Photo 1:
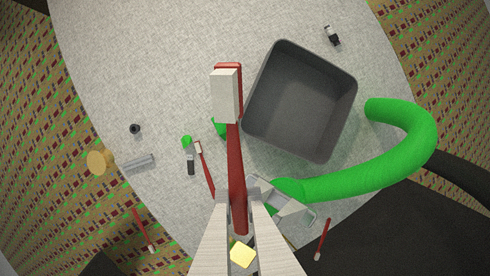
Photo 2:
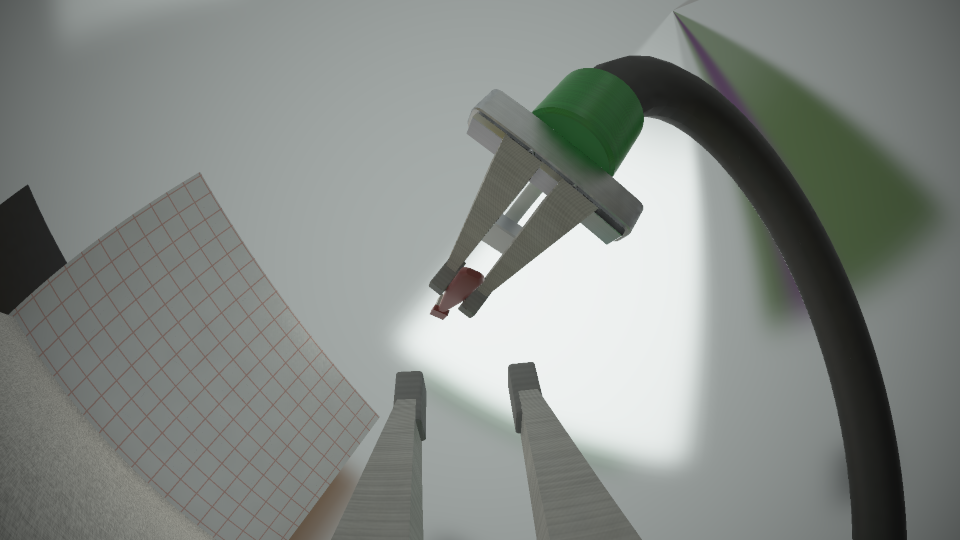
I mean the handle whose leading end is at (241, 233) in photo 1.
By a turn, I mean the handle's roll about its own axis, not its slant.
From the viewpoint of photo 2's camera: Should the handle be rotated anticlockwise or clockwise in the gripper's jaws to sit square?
Clockwise
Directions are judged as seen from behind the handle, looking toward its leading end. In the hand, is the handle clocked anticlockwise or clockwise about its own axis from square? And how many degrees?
15° clockwise
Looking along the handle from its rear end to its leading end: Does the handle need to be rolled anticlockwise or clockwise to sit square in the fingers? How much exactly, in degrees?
15° anticlockwise
